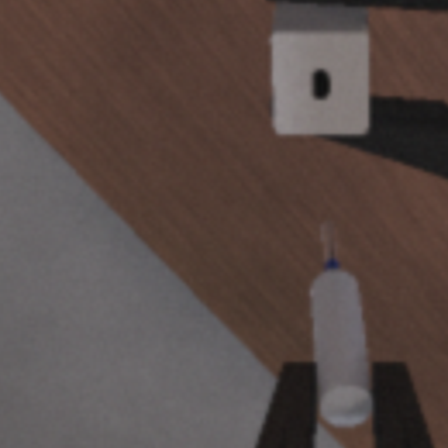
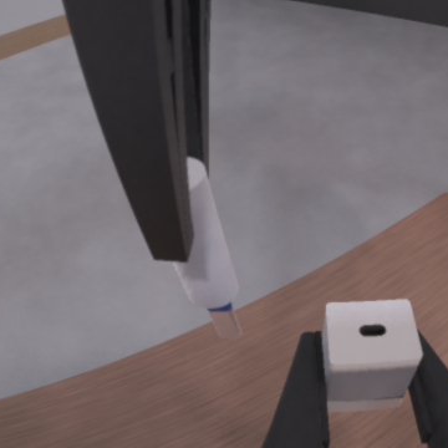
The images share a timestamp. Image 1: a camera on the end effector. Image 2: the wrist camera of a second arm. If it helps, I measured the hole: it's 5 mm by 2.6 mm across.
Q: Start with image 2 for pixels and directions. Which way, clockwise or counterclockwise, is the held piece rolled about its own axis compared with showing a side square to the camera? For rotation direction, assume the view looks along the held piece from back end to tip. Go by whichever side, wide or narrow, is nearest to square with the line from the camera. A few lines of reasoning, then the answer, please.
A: Across its tip, its midline runs from (218, 334) to (242, 333)
Square to the camera, that would run from (219, 337) to (241, 330)
So it's rolled about 22° clockwise
Answer: clockwise

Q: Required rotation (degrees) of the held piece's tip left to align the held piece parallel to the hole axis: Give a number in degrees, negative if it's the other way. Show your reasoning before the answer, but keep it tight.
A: Tip at (230, 334)
20 mm back along its center line: (206, 272)
If it were straight, that would be at (220, 265)
The difference has a component of 12.6 px left
At about 6.24 px/mm, that's 12.6 / 6.24 = 2.0 mm
Its back end leans asin(2.0 / 20) = 6° that way, so its tip points right
Answer: 6

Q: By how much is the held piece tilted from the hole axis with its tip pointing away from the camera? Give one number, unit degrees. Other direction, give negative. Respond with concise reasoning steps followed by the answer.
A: Tip at (230, 334)
20 mm back along its center line: (206, 272)
If it were straight, that would be at (220, 265)
The difference has a component of 7.6 px toward the camera
At about 4.72 px/mm, that's 7.6 / 4.72 = 1.6 mm
Its back end leans asin(1.6 / 20) = 5° that way, so its tip points away from the camera
Answer: 5

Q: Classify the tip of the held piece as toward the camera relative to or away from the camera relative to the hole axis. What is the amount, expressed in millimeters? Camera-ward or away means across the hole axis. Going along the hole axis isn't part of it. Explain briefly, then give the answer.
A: Image 2: tip at (230, 334), hole at (372, 330)
Image 1: tip at (328, 231), hole at (320, 84)
Let g be the gap along the axis, d the offset away from image 2's camera, and s the offset to the right in image 2
s ≈ -26.8 mm
In image 2 it looks -7.5 mm out along the axis: 0.57 g + 0.79 d + 0.21 s = -7.5
In image 1 it looks 2.3 mm across the axis (right is positive): -1.0 d + 0.01 s = 2.3
Solving: g = 0.3 mm, d = -2.6 mm
Answer: toward, 2.6 mm

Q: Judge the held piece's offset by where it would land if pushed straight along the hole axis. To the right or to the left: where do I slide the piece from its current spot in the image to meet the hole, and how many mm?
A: To the right, 26.8 mm
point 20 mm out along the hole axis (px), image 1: (318, 146)
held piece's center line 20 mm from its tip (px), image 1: (336, 311)
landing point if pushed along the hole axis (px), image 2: (230, 335)
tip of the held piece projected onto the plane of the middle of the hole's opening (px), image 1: (328, 229)
